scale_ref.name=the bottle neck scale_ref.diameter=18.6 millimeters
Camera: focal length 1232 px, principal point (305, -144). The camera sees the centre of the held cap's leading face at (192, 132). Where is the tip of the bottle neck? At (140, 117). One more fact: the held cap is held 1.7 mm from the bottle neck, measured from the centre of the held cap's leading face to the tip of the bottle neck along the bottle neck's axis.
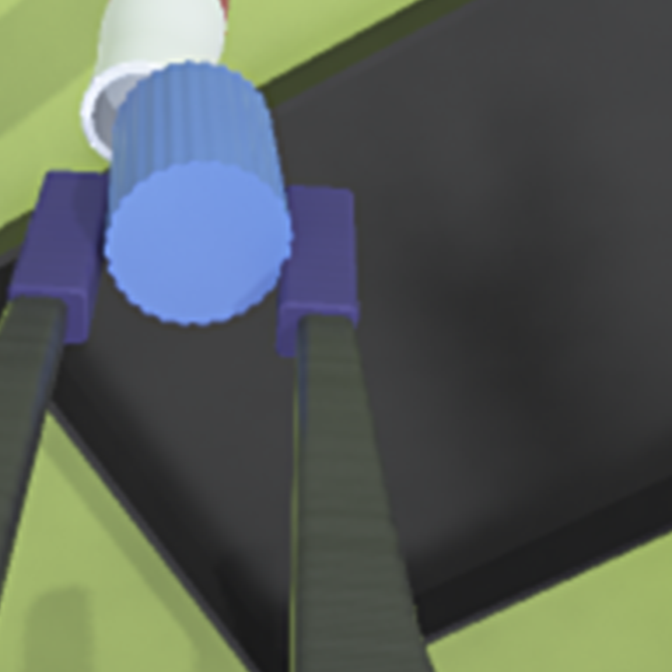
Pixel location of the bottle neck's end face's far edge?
(130, 170)

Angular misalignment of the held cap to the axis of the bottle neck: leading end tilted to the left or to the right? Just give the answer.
Left

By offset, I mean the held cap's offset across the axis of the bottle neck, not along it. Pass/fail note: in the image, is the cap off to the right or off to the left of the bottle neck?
Off to the right

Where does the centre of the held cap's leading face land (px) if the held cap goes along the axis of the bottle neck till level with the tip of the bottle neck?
(193, 127)

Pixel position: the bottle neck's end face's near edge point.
(152, 64)

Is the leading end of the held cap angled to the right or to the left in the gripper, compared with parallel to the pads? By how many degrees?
7° left

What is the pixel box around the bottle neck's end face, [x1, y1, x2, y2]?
[81, 63, 200, 171]

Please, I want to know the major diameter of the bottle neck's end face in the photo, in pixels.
120

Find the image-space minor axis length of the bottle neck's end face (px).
108

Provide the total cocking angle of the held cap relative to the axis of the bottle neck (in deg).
7
